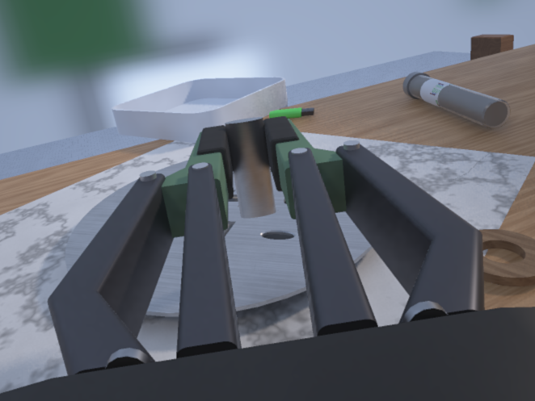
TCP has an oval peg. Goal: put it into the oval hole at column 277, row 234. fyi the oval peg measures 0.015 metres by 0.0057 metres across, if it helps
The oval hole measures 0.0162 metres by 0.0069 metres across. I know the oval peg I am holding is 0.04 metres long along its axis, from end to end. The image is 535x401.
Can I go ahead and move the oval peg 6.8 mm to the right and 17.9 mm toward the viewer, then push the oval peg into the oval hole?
No. That move goes the wrong way. Tilt the oval peg's back end 3° toward the viewer, pivoting on its tip. Turn it 23° clockwise, as seen from its back end. Shift the oval peg 6.8 mm to the right and 17.9 mm away from the viewer. Then guide it straight in.
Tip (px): (258, 214)
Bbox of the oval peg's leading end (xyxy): [241, 210, 276, 218]
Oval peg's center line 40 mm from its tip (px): (243, 120)
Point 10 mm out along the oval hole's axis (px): (274, 216)
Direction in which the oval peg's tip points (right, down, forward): [0.15, 0.95, 0.27]
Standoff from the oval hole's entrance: 22.0 mm
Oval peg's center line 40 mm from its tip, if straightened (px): (243, 122)
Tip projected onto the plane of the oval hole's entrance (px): (266, 259)
